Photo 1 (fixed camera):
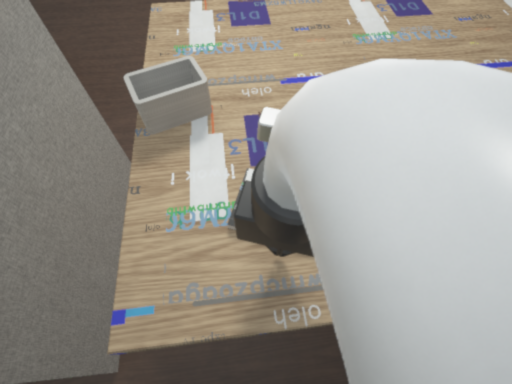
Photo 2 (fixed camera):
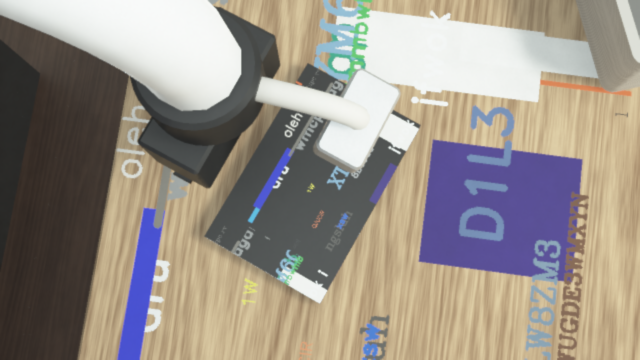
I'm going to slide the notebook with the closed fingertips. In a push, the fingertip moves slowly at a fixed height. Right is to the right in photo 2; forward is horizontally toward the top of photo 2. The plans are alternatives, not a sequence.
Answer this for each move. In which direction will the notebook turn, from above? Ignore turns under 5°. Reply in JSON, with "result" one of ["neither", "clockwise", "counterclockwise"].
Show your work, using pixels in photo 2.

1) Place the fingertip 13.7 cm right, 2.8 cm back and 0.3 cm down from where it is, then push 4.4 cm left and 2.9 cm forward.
Center of mass: (313, 181)
Path: (417, 175) to (357, 137)
Looking along the push, its line passes 4.6 cm right of the center of mass.
Pushing on the right turns it counterclockwise.
Answer: {"result": "counterclockwise"}

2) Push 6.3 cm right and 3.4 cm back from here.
Center of mass: (313, 181)
Path: (232, 138) to (318, 183)
The line of the push goes through the center of mass.
That leaves almost no lever to turn it.
Answer: {"result": "neither"}

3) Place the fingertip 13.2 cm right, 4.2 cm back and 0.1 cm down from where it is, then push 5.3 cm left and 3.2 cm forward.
Center of mass: (313, 181)
Path: (412, 194) to (340, 151)
Looking along the push, its line passes 2.9 cm right of the center of mass.
Pushing on the right turns it counterclockwise.
Answer: {"result": "counterclockwise"}
